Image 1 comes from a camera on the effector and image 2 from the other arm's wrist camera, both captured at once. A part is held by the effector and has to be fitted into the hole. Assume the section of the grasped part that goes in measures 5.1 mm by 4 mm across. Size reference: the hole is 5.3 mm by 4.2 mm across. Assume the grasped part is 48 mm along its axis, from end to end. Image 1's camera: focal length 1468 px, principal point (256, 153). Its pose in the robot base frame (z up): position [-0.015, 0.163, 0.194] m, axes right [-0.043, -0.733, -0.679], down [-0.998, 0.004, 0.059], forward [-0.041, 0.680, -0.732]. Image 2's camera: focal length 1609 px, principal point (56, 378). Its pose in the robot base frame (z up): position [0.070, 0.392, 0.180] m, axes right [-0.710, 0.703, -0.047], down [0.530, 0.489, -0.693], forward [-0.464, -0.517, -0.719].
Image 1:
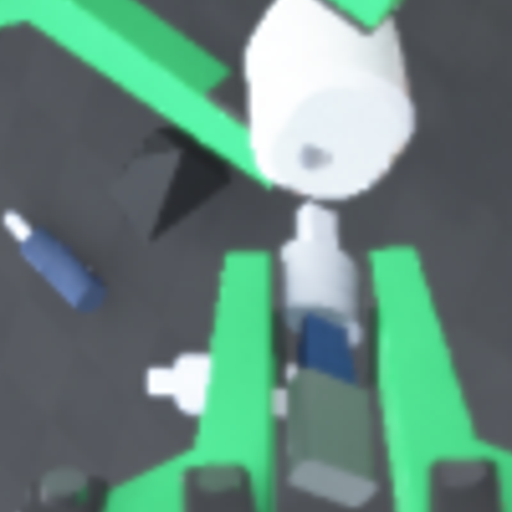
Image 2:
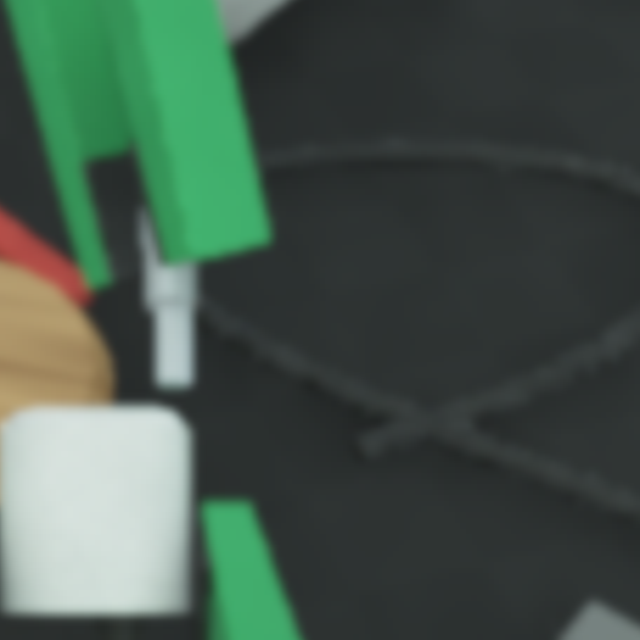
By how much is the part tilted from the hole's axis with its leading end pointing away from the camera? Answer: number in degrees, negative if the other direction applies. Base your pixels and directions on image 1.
1
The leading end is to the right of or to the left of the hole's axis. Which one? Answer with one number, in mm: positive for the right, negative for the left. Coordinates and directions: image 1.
-0.8
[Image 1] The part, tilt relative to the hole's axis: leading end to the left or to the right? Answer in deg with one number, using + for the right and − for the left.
2
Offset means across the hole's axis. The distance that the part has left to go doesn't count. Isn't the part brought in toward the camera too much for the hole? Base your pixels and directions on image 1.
No
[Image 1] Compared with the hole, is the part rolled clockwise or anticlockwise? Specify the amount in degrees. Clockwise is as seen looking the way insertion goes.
Hard to tell from this view: probably between 10 deg clockwise and 28 deg anticlockwise. A closer look or another angle would help.
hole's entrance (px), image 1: (315, 156)
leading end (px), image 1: (317, 214)
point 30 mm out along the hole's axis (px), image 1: (334, 306)
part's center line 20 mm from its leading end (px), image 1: (322, 312)
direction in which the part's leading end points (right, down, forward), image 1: [0.00, -0.61, 0.79]
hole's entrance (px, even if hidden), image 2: (120, 415)
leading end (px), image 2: (170, 384)
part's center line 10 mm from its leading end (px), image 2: (170, 305)
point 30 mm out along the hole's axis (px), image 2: (119, 178)
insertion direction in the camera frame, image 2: [0.00, 0.99, -0.15]
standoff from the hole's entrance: 4.4 mm
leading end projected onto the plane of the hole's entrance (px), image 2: (170, 418)
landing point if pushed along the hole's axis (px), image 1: (314, 194)
